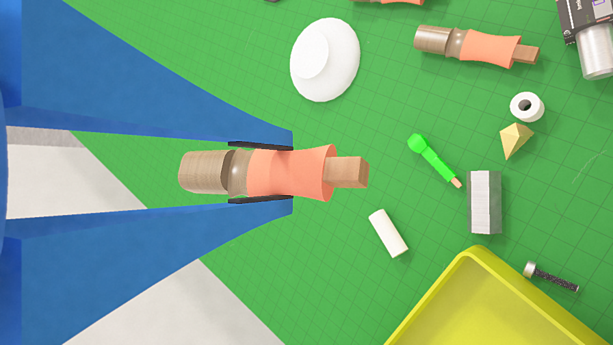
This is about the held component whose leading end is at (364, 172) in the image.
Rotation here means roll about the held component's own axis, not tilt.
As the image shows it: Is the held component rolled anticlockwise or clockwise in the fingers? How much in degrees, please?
17.1° clockwise

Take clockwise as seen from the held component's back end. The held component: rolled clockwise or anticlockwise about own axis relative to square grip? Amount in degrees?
17.1° anticlockwise

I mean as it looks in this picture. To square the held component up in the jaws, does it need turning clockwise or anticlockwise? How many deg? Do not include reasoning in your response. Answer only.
17.1° anticlockwise

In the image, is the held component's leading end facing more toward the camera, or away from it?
Toward
